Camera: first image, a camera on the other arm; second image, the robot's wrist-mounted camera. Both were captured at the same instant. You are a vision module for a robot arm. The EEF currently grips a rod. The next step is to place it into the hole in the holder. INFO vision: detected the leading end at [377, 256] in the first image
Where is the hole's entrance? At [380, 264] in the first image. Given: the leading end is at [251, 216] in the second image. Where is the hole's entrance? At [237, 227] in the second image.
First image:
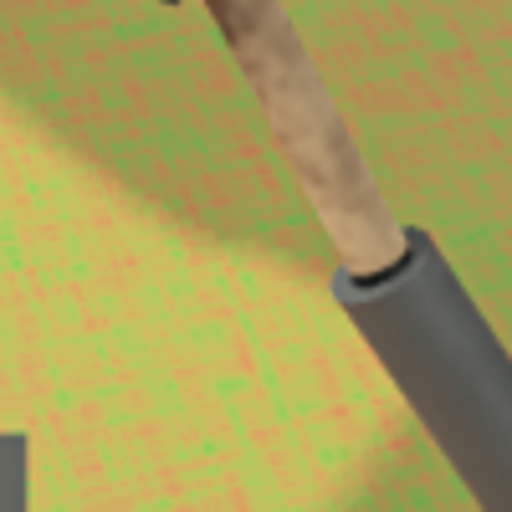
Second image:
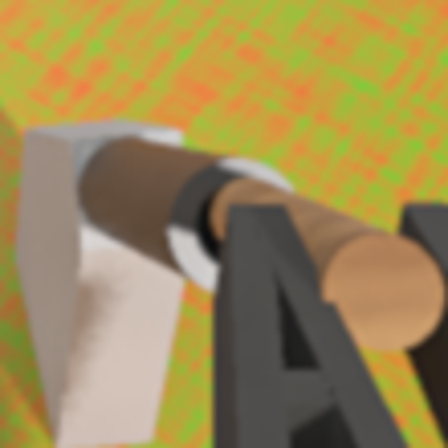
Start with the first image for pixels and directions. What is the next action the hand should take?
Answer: Swing the rod's back end 6° to the left and 5° nearer to the camera, pivoting on its leading end. Shift the rod 1 mm further from the camera. Then slide it straight in.
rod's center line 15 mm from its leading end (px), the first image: [311, 131]
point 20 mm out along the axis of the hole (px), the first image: [278, 114]
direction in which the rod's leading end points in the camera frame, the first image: [0.48, 0.84, 0.24]
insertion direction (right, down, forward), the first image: [0.56, 0.76, 0.32]
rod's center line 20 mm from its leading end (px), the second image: [295, 241]
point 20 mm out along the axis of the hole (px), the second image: [315, 255]
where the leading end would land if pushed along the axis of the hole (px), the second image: [246, 214]
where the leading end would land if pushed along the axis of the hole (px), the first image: [385, 268]
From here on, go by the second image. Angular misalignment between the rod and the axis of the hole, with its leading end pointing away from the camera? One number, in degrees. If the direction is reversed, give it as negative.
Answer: 7
